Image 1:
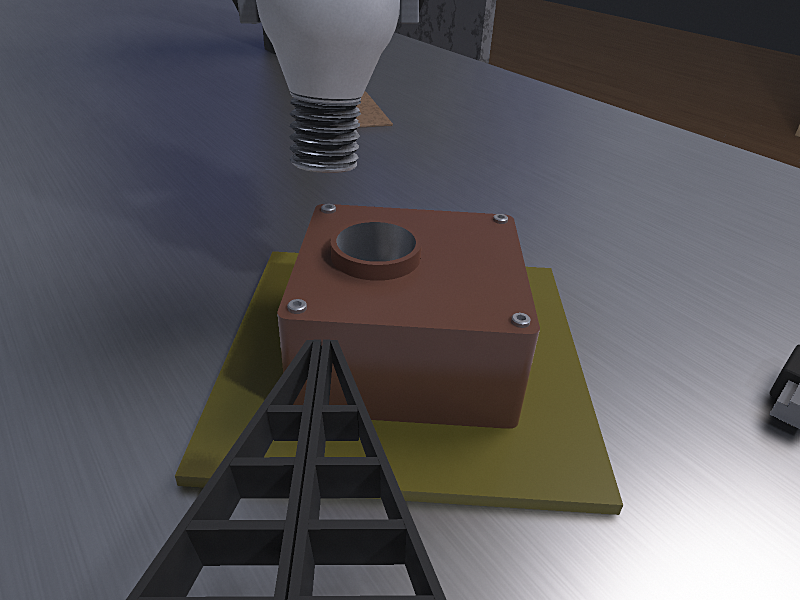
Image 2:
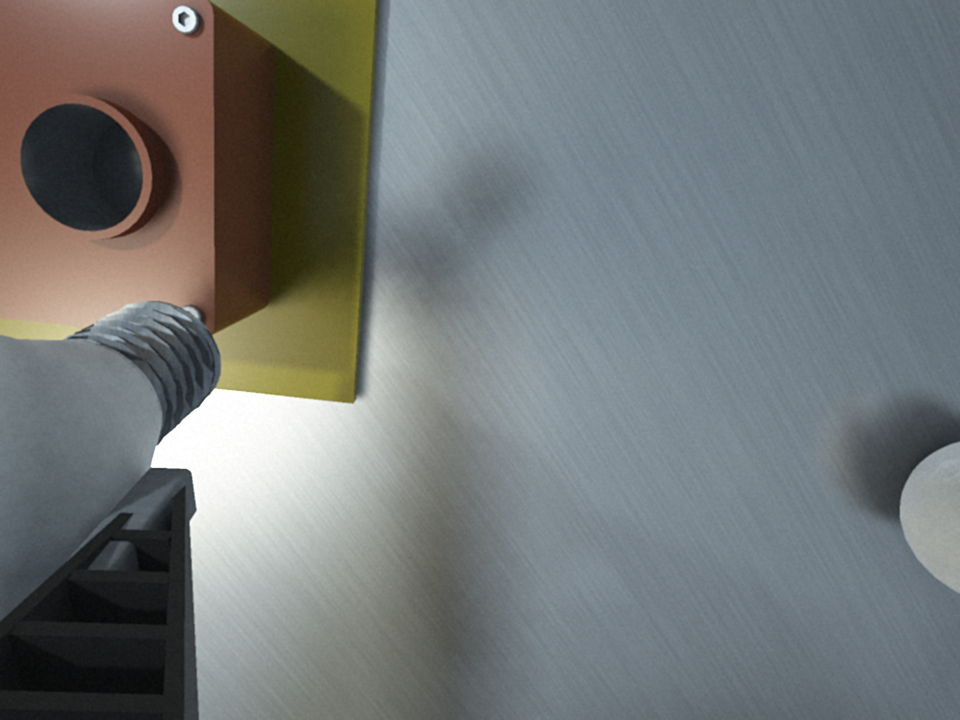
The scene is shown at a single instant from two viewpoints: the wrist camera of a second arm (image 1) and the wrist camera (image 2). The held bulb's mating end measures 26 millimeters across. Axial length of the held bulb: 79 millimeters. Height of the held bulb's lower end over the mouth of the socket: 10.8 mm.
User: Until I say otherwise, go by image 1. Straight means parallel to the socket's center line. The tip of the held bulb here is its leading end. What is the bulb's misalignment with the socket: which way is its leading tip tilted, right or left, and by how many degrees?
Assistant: Left, 3 degrees

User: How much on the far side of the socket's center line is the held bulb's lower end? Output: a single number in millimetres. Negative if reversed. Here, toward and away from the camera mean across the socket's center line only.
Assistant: 39

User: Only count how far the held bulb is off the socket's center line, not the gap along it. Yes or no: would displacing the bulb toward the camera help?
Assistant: Yes

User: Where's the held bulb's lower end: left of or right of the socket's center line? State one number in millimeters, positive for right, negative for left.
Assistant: -18

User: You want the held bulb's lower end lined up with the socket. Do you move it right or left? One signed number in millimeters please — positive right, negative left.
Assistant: 18

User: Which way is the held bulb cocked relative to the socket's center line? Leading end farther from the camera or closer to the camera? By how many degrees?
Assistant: Closer, 7 degrees

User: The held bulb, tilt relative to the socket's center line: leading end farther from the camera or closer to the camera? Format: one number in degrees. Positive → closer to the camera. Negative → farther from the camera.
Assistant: 7

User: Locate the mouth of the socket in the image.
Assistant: (376, 240)

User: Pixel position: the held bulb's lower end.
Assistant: (324, 163)

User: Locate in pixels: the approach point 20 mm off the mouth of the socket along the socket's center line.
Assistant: (377, 185)

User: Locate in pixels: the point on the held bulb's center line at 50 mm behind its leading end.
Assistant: (328, 18)

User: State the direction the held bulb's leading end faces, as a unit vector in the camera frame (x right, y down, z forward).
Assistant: [-0.09, 0.88, 0.47]

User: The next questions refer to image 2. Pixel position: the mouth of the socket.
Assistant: (81, 168)

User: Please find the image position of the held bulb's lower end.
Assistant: (166, 355)

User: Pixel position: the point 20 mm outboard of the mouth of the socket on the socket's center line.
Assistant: (15, 165)

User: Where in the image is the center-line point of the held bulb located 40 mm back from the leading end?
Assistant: (33, 447)

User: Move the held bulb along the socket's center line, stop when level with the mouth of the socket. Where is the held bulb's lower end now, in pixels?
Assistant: (189, 343)

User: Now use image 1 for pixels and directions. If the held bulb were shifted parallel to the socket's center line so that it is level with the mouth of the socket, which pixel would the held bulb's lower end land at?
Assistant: (324, 190)

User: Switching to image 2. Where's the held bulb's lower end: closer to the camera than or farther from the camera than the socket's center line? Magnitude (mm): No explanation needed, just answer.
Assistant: Closer, 12 mm

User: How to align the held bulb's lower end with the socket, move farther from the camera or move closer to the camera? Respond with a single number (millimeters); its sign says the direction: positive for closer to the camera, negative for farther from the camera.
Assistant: -12
